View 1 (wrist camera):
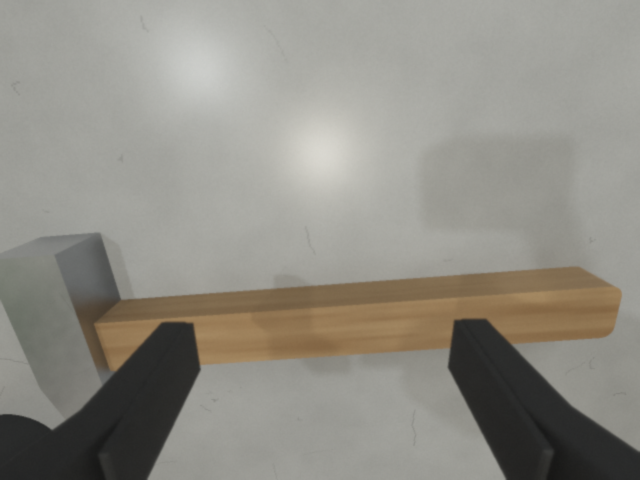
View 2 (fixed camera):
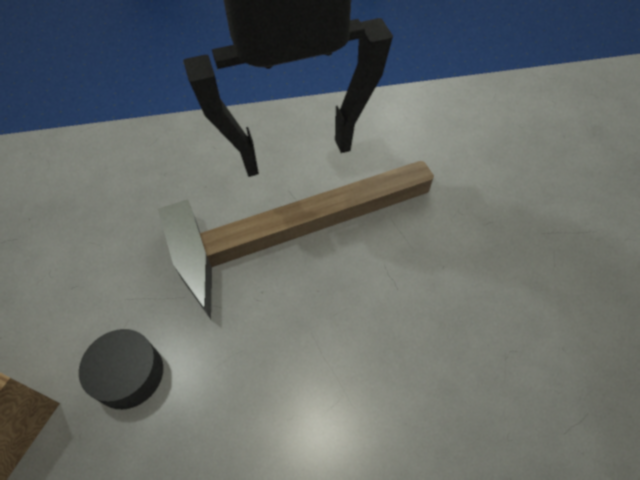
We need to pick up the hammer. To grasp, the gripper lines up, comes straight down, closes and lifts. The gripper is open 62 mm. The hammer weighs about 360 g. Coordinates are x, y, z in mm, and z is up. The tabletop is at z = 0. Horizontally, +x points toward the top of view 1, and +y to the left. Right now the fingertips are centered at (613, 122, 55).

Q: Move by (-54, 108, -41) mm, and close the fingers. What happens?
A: It's held firmly, and lifts cleanly.

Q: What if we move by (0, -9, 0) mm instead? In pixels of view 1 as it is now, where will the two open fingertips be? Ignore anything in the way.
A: (233, 346) and (485, 343)

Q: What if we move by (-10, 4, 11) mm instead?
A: (171, 412) and (445, 410)

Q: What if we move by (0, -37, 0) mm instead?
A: (346, 346) and (599, 343)
